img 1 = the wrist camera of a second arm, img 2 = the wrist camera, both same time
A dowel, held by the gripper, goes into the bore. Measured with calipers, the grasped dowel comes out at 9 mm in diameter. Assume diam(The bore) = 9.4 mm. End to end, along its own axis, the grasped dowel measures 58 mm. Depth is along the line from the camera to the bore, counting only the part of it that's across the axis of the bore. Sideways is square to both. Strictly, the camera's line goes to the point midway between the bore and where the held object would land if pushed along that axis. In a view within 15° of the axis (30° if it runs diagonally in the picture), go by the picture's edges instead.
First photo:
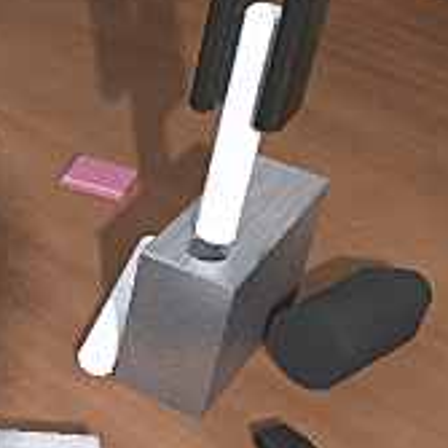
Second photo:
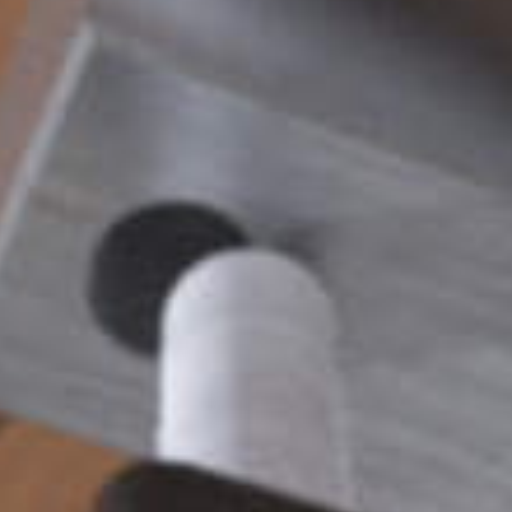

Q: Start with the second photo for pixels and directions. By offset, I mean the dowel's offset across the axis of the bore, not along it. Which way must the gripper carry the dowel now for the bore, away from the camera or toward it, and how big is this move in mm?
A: Toward the camera, 1.3 mm.

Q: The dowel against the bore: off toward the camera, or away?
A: away

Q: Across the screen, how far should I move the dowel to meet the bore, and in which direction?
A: 3.9 mm to the left
